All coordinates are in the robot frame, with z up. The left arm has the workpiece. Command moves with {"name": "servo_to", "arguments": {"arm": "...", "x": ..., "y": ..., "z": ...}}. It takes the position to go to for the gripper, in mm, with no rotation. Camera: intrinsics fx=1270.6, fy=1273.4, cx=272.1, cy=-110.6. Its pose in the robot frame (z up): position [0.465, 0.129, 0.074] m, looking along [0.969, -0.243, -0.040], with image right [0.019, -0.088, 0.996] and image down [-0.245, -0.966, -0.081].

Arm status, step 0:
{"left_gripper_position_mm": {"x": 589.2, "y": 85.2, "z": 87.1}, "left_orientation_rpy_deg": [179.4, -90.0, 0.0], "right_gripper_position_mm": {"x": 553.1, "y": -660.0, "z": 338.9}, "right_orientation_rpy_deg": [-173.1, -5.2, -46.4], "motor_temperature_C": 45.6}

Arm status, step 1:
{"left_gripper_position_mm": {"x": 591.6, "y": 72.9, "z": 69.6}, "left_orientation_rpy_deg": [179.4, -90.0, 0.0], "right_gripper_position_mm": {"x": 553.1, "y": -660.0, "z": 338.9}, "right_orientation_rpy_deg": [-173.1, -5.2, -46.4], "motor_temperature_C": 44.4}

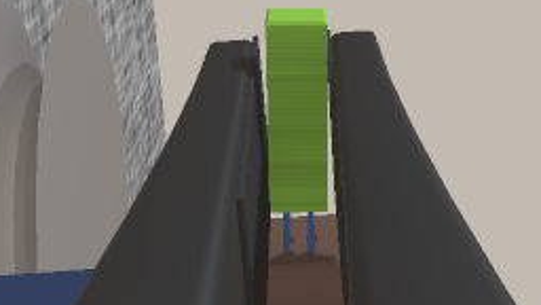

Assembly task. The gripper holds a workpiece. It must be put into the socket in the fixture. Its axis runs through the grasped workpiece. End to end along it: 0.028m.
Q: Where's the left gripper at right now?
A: {"x": 591.6, "y": 72.9, "z": 69.6}

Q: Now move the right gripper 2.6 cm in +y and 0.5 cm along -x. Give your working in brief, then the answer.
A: Now at {"x": 553.1, "y": -660.0, "z": 338.9}
Move by {"x": -5.0, "y": 26.0, "z": 0.0}
x: 553.1 - 5.0 = 548.1
y: -660.0 + 26.0 = -634.0
z: 338.9 + 0.0 = 338.9
Answer: {"name": "servo_to", "arguments": {"arm": "right", "x": 548.1, "y": -634.0, "z": 338.9}}

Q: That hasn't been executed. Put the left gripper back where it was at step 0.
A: {"name": "servo_to", "arguments": {"arm": "left", "x": 589.2, "y": 85.2, "z": 87.1}}
